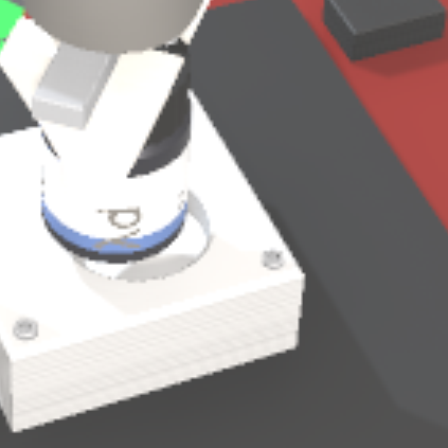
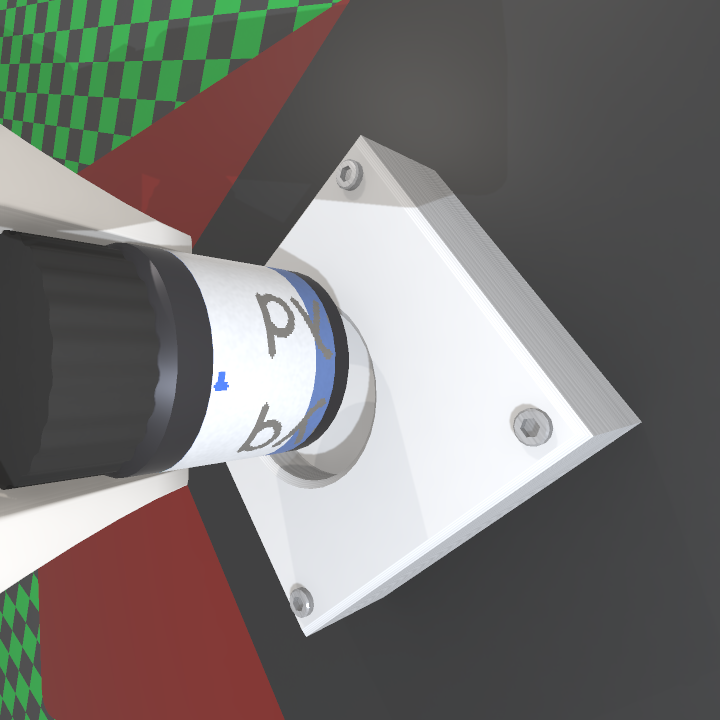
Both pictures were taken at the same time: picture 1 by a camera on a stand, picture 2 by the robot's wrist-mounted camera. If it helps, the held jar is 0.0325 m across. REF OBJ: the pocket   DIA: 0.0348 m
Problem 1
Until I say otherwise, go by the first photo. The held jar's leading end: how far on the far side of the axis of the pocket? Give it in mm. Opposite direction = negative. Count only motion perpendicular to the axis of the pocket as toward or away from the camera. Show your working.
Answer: The first photo: leading end at [114, 216], pocket at [134, 220]
The second photo: leading end at [289, 361], pocket at [300, 392]
Let g be the gap along the axis, d the offset away from the first photo's camera, and s the offset to the right in the first photo
s ≈ -4.7 mm
In the first photo it looks 0.7 mm out along the axis: 0.69 g + 0.72 d = 0.7
In the second photo it looks -5.8 mm across the axis (down is positive): 0.98 d + 0.2 s = -5.8
Solving: g = 6.2 mm, d = -5.0 mm
So: -5.0
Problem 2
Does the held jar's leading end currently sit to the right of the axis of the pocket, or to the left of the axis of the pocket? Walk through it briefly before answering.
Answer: Leading end at [114, 216], pocket at [134, 220]
Gap along the axis ≈ 6.2 mm
Pushed straight in, it lands at [113, 235]
Its miss has a component of 20.5 px left
Scale that way ≈ 4.39 px/mm
Offset = 20.5 / 4.39 = 4.7 mm
So: left
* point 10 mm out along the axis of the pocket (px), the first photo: [135, 189]
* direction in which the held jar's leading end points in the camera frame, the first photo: [-0.10, 0.64, 0.76]
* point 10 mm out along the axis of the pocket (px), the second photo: [261, 394]
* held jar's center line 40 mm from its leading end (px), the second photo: [64, 360]
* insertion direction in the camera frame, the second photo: [0.64, 0.01, 0.77]
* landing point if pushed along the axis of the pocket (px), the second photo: [312, 361]
